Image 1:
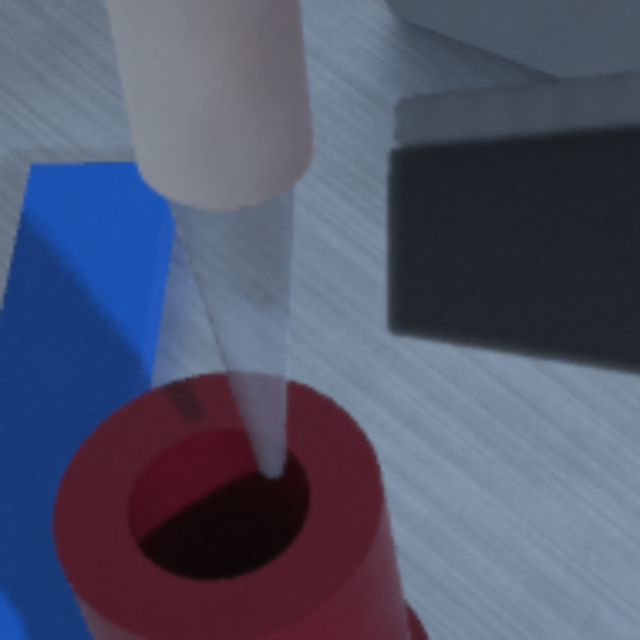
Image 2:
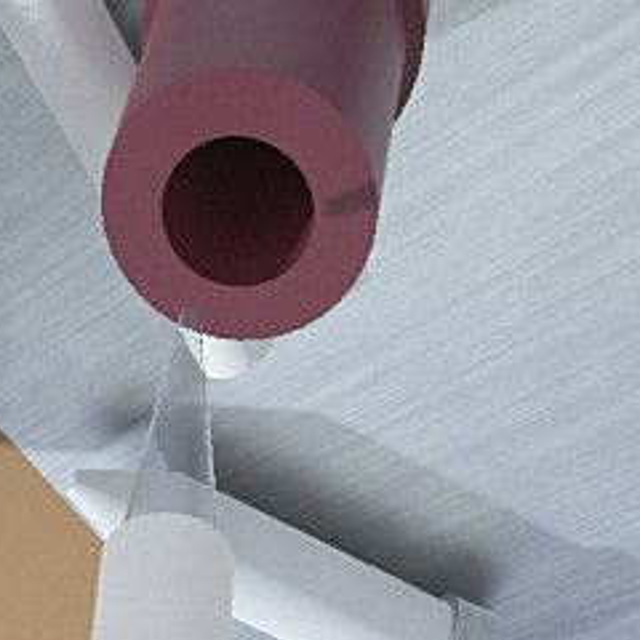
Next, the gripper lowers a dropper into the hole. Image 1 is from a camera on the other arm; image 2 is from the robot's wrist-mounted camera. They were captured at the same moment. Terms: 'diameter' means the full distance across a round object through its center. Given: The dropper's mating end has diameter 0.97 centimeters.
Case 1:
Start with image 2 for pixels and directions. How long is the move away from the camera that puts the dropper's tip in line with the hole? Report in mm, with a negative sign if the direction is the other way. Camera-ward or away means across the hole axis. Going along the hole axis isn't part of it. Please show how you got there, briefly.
Image 2: leading end at [190, 314], hole at [237, 214]
Image 1: leading end at [271, 468], hole at [219, 502]
Let g be the gap along the axis, d the offset away from image 2's camera, and s the offset to the right in image 2
s ≈ -2.1 mm
In image 2 it looks 9.8 mm out along the axis: 0.52 g + 0.85 d + 0.01 s = 9.8
In image 1 it looks 1.5 mm out along the axis: 0.57 g - 0.31 d + 0.76 s = 1.5
Solving: g = 8.8 mm, d = 6.2 mm
Answer: -6.2
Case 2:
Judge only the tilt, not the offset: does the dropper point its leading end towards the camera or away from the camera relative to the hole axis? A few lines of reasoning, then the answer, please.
Leading end at [190, 314]
30 mm back along its center line: [171, 526]
If it were straight, that would be at [139, 510]
The difference has a component of 8.7 px away from the camera
At about 8.4 px/mm, that's 8.7 / 8.4 = 1.0 mm
Its back end leans asin(1.0 / 30) = 2° that way, so its leading end points towards the camera
Answer: Towards
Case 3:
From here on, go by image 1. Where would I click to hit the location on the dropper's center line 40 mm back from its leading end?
[216, 88]
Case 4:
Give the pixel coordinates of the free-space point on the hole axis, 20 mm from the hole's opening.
[177, 364]
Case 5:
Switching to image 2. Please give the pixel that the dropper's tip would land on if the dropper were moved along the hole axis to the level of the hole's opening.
[203, 263]
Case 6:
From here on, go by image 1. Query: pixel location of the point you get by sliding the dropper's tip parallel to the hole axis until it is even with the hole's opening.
[286, 525]
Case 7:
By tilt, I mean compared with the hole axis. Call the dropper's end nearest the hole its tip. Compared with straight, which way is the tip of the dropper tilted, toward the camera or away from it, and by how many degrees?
Toward the camera, 5°
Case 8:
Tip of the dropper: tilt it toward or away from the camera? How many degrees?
Away, 5°
